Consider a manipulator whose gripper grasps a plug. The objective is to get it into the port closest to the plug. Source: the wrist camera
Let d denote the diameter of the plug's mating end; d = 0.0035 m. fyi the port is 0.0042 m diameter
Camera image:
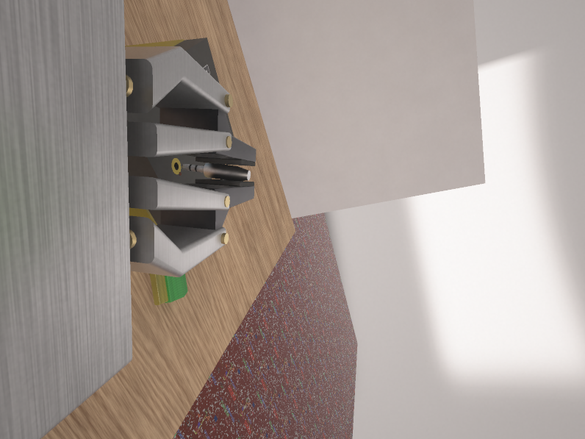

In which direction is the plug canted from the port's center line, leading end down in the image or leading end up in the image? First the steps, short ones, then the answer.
Leading end at (183, 166)
30 mm back along its center line: (234, 173)
If it were straight, that would be at (235, 165)
The difference has a component of 8.3 px down in the image
At about 1.9 px/mm, that's 8.3 / 1.9 = 4.4 mm
Its tail end leans asin(4.4 / 30) = 8° that way, so its leading end points up in the image
Answer: Up
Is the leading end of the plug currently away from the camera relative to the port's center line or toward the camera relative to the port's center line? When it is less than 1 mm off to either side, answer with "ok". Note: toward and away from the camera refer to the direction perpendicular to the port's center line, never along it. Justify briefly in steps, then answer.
Leading end at (183, 166), port at (176, 166)
Gap along the axis ≈ 3.1 mm
Pushed straight in, it lands at (178, 166)
Its miss has a component of 2.0 px away from the camera
Scale that way ≈ 1.03 px/mm
Offset = 2.0 / 1.03 = 1.9 mm
Answer: Away
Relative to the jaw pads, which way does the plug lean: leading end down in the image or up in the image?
Up
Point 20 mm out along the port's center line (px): (210, 165)
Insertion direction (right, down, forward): [-0.98, -0.01, 0.17]
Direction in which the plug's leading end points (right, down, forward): [-0.98, -0.15, 0.15]
